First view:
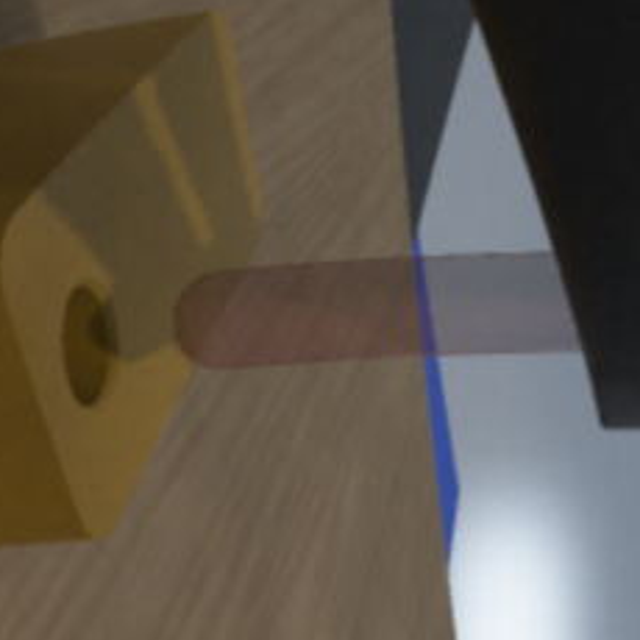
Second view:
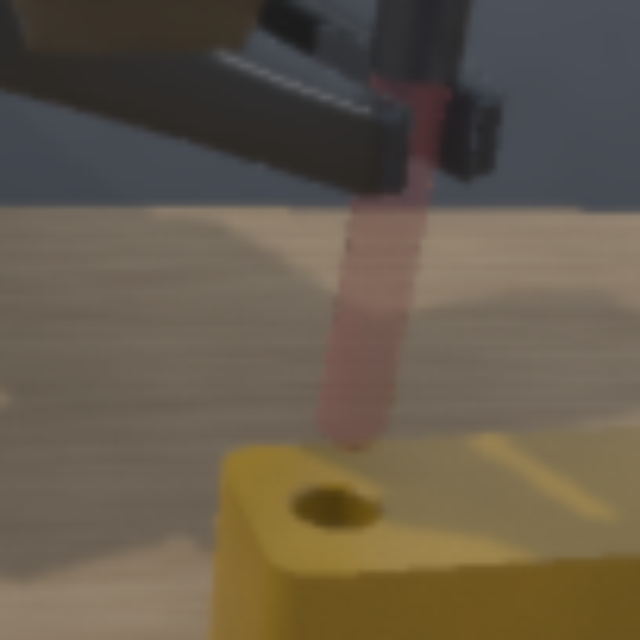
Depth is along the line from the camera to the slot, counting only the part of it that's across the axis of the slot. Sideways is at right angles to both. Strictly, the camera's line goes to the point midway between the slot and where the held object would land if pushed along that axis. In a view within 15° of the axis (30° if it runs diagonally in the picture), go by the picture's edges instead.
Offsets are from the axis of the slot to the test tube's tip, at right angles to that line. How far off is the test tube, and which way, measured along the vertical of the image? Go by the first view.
1.0 mm toward the top

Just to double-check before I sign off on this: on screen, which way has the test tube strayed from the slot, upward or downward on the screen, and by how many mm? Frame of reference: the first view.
Upward, 1.0 mm

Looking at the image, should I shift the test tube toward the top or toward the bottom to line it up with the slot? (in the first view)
Shift it toward the bottom of the image.

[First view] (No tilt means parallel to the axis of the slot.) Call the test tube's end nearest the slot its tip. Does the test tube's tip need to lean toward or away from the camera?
It needs to lean away from the camera.

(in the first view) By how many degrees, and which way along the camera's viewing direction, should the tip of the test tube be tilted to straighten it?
3° away from the camera
